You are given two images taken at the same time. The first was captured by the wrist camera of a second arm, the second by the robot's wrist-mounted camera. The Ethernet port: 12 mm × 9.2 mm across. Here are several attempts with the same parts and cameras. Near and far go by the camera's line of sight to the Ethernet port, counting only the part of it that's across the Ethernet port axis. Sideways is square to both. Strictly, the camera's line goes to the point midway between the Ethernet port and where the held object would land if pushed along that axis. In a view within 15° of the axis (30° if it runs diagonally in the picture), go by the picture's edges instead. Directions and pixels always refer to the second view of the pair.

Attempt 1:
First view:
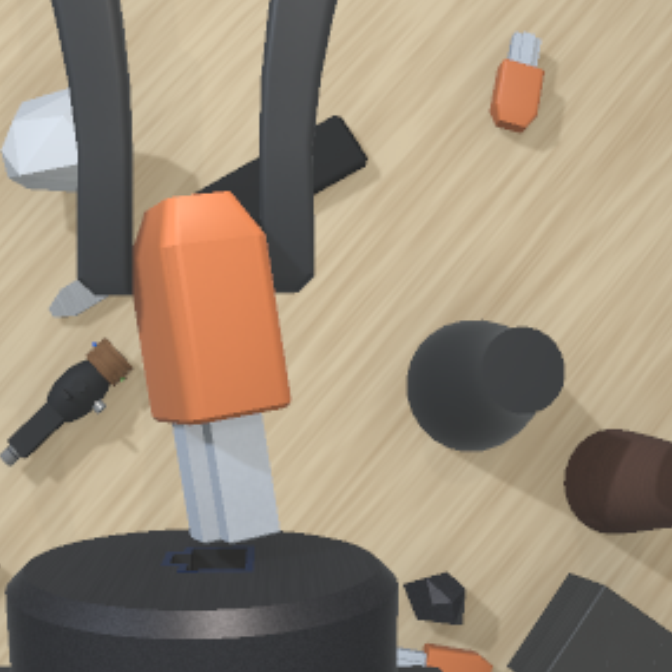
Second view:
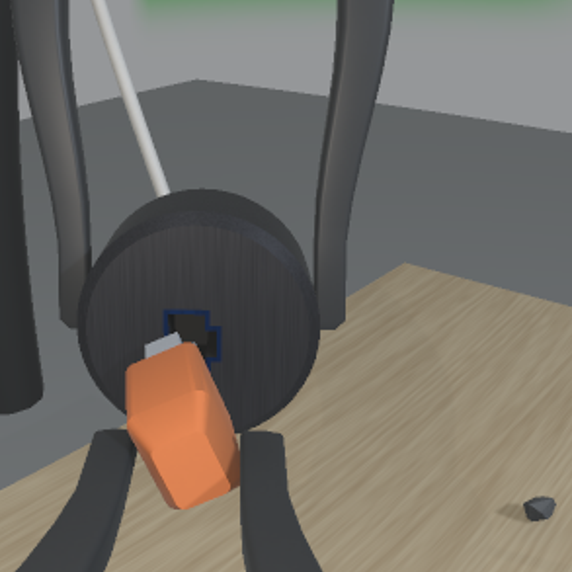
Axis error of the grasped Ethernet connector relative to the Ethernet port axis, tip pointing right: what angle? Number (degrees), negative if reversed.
-8
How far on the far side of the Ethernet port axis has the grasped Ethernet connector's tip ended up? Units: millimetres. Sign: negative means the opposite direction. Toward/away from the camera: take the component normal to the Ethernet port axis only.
3.5
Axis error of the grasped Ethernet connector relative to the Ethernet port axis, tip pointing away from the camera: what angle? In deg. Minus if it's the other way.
2
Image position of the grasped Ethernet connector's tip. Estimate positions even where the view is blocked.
(173, 364)

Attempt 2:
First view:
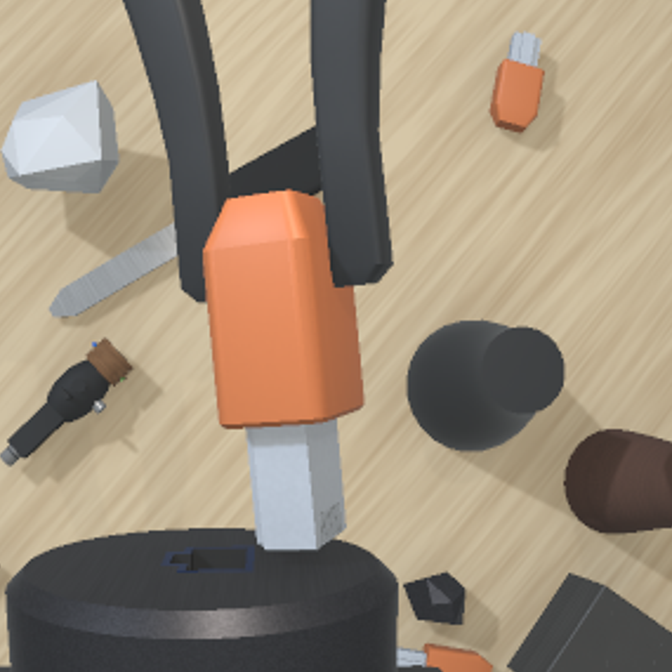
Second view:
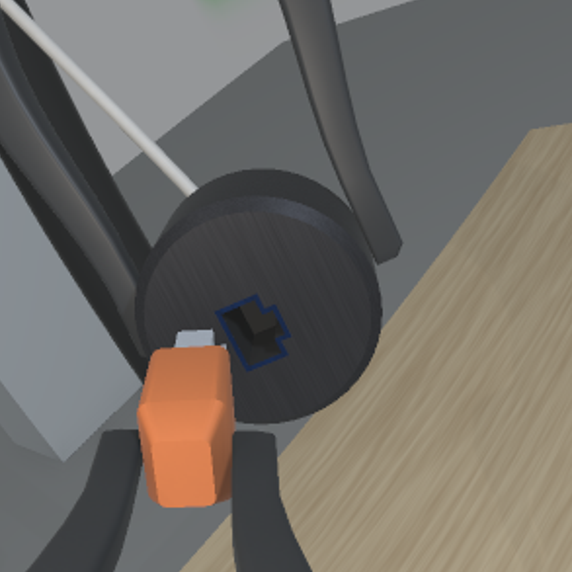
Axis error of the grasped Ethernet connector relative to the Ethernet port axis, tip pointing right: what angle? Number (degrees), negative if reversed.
-4
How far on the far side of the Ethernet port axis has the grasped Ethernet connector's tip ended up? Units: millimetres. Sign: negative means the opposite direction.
6.5
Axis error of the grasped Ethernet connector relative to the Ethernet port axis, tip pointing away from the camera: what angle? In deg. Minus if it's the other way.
3
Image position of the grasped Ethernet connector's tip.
(198, 358)

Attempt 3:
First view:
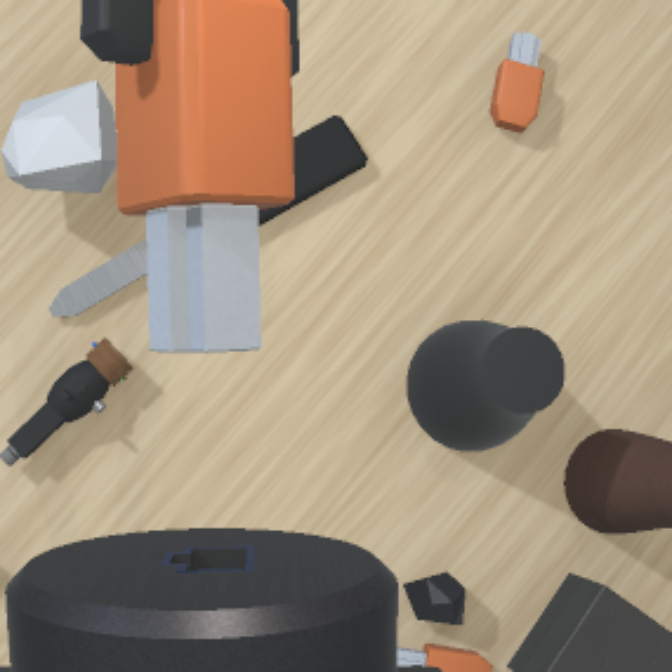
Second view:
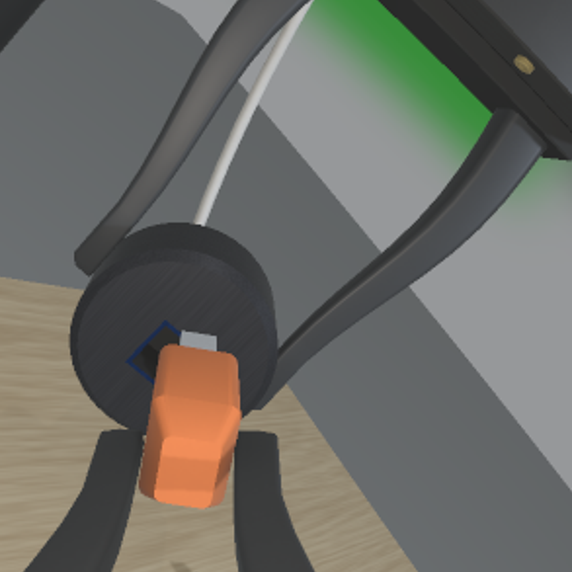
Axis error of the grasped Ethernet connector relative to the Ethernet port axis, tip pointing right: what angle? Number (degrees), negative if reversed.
-2
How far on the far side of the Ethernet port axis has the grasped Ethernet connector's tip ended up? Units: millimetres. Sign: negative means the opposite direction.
-11.5
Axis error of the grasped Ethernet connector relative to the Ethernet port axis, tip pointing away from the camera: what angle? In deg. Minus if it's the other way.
1
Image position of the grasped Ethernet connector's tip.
(194, 361)

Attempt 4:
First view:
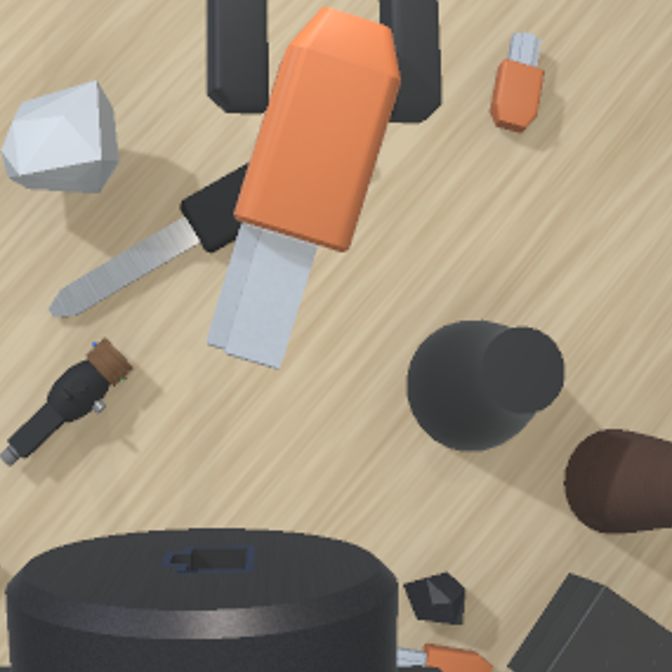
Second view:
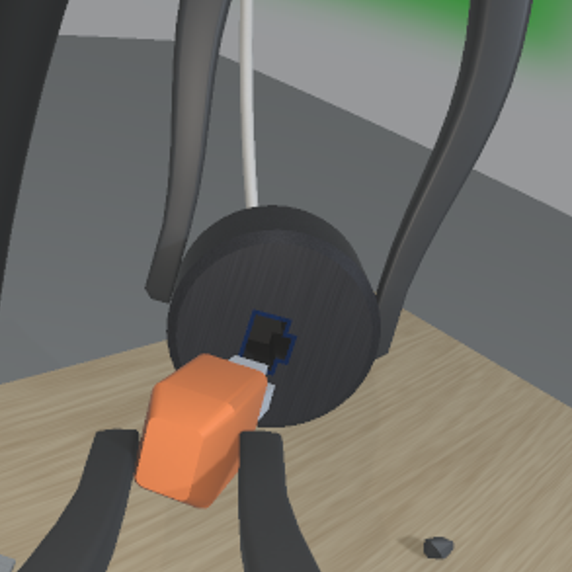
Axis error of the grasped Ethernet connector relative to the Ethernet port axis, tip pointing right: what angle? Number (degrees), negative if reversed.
15
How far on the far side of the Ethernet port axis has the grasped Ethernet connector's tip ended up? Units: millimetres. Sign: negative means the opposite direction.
-1.3
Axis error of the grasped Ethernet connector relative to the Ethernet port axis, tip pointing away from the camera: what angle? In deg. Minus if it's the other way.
12
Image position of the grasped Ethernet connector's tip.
(244, 388)

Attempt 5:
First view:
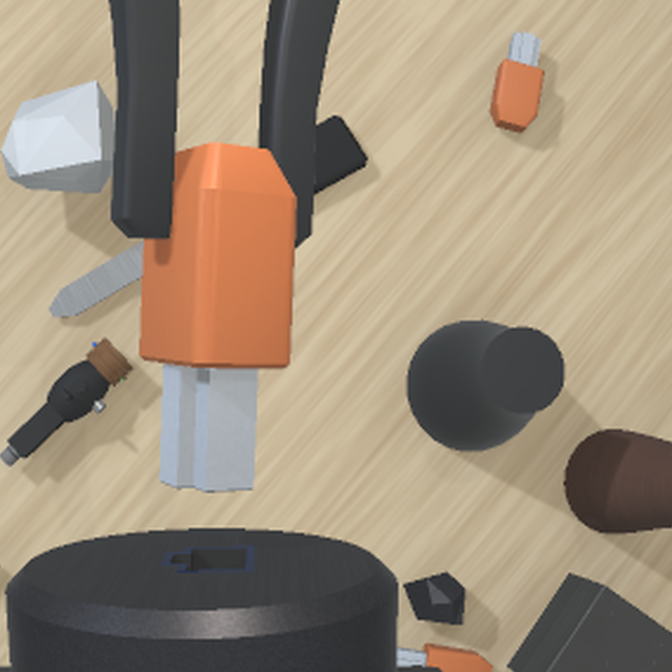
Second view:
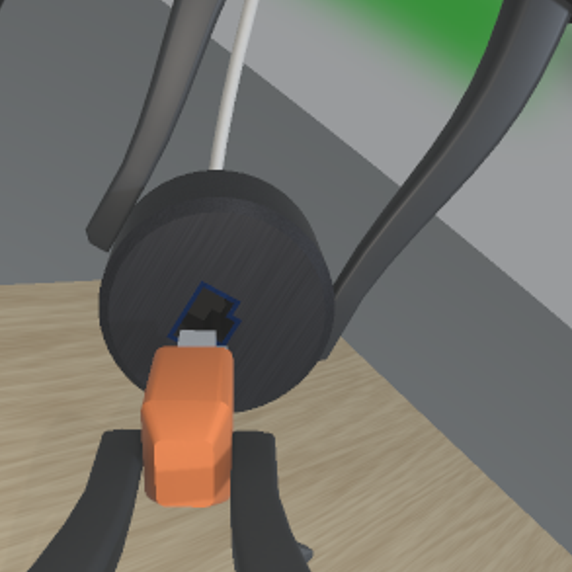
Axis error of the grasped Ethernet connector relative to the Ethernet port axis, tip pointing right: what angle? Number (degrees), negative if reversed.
2
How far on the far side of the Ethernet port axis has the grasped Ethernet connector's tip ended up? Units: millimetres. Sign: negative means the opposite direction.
4.2
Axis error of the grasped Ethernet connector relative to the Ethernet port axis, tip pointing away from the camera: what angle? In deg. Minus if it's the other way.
2
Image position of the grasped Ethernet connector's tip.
(198, 358)

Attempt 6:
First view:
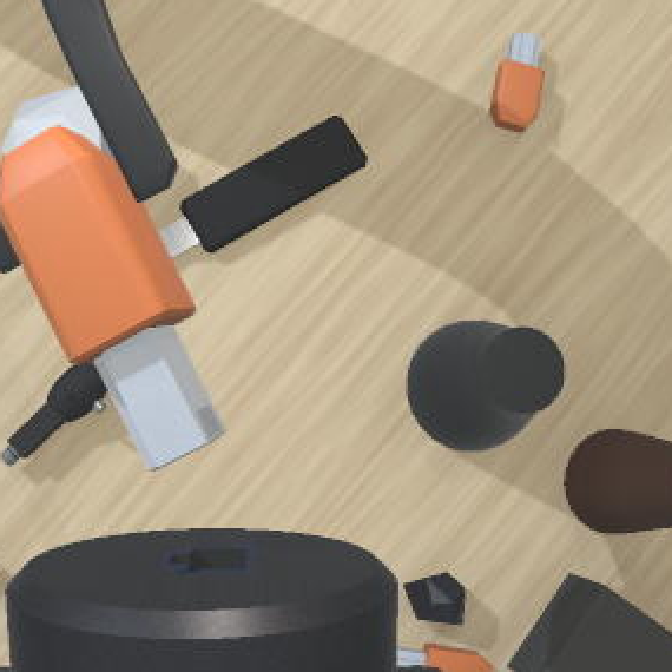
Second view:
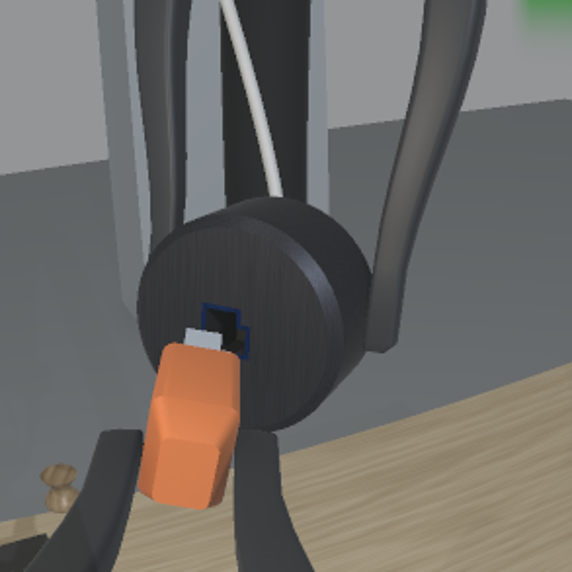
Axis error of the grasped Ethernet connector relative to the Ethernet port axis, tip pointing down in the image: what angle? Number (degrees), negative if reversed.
-18
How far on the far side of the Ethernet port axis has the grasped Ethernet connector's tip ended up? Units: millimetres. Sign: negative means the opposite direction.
-2.5
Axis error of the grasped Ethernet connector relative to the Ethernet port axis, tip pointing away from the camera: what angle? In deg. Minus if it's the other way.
19
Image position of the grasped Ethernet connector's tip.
(199, 358)
